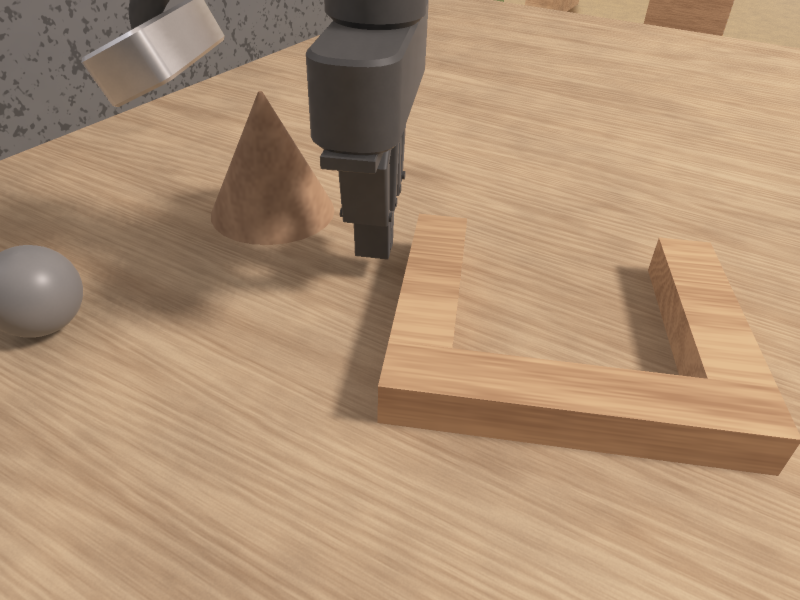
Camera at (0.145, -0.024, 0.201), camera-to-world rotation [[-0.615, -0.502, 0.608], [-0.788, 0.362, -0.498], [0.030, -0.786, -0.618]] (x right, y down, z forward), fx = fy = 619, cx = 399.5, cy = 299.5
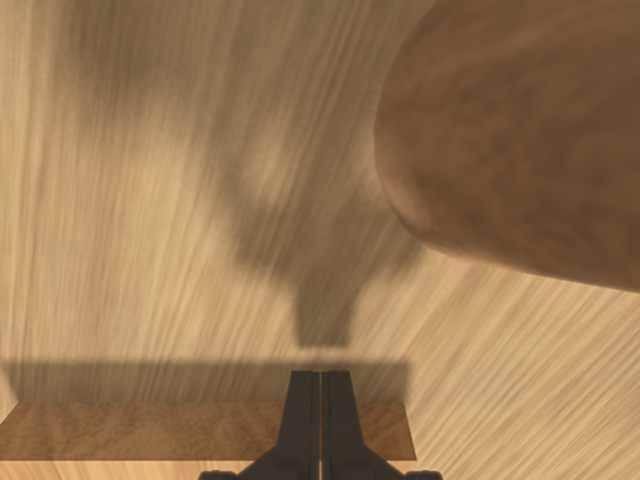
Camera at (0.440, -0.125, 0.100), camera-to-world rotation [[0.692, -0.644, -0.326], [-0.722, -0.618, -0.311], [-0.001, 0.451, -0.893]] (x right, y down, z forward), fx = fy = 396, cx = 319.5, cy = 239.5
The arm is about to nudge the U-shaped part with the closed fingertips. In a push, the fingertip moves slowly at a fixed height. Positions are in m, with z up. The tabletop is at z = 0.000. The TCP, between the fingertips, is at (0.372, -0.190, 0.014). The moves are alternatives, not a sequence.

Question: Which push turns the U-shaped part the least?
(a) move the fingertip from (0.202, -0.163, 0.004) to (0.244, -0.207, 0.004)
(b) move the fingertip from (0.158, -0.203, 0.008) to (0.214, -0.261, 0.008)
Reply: (a)

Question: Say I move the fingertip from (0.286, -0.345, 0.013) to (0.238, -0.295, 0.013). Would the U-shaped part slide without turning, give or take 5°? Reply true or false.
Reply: false

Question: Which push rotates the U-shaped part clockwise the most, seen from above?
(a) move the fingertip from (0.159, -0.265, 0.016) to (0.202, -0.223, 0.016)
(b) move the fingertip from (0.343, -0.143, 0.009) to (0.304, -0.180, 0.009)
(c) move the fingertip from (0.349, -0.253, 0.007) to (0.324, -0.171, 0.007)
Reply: (a)

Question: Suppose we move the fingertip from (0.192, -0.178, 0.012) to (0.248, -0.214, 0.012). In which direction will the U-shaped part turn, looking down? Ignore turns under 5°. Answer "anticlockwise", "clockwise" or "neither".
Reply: neither

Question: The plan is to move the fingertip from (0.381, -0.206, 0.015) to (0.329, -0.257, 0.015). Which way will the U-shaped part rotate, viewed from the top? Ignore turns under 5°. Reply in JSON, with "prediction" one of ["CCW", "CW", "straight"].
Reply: {"prediction": "CW"}

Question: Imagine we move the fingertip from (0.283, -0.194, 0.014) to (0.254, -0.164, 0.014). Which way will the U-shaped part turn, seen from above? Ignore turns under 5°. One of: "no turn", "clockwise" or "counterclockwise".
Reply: counterclockwise

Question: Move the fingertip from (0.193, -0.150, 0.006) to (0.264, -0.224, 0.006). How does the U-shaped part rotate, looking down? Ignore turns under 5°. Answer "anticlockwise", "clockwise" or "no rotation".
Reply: no rotation

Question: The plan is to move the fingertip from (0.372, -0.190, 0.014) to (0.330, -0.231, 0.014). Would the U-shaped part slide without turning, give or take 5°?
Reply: No.

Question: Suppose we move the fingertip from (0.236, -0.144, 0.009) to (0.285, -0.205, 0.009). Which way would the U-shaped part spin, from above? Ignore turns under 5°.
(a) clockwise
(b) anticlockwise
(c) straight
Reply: a
